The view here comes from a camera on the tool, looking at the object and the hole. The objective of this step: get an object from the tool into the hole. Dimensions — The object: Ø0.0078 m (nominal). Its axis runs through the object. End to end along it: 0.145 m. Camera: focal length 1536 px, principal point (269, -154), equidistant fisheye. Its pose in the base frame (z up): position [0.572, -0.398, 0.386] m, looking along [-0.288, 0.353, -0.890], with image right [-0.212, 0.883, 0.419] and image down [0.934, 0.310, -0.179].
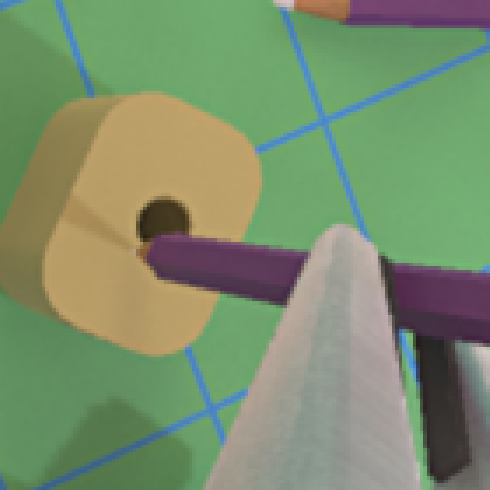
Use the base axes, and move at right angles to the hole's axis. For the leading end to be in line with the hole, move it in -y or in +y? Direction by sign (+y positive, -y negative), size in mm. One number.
4
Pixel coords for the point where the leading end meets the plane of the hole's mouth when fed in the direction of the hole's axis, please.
(135, 250)
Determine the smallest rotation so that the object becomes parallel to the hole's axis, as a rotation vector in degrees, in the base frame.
[0, 0, 0]
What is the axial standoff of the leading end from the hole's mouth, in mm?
0 mm
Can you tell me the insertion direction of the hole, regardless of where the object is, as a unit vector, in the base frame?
[0.00, 0.00, -1.00]
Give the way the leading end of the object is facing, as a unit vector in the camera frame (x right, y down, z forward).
[-0.42, 0.18, 0.89]
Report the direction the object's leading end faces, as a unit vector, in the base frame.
[0.00, 0.00, -1.00]
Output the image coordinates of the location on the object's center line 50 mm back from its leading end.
(264, 273)
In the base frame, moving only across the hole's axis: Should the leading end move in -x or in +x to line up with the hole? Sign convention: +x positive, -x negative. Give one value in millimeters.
-5
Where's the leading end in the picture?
(135, 250)
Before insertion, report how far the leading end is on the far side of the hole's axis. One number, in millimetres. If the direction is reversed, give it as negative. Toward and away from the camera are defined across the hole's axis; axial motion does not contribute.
-4
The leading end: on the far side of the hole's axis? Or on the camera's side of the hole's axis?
camera's side
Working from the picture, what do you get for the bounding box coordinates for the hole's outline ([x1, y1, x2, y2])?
[137, 197, 191, 254]
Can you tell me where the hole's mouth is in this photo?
(164, 225)
